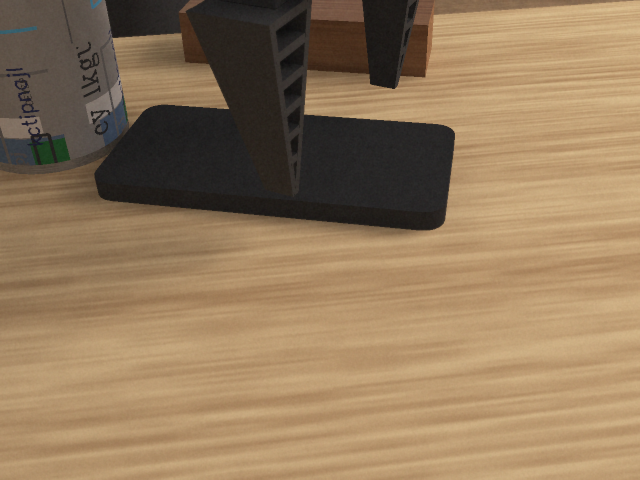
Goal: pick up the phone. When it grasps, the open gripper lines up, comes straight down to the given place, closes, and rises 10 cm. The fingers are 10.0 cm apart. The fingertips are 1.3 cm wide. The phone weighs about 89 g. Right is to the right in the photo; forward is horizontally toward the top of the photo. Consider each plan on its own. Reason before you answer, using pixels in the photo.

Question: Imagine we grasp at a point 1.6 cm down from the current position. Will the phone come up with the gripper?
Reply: Open fingertips: [286, 219] and [381, 115]
Their height above the table: 0.5 cm
Way in: clear.
The fingers overlap it by 0.5 cm from their tips.
Width at the pads: 8.2 cm
Once gripped, the pads press on it about 15° from head-on.
Weight: about 89 g
Center of mass: [280, 160], 2.6 cm horizontally from the middle of where it's gripped
The pads can hold that.
Answer: Yes

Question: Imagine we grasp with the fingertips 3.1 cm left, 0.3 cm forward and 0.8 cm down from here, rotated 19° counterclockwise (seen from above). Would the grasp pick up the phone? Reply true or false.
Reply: Open fingertips: [248, 207] and [290, 96]
Their height above the table: 1.3 cm
Way in: clear.
Between the pads: nothing. They close 0.3 cm short of it.
Answer: false
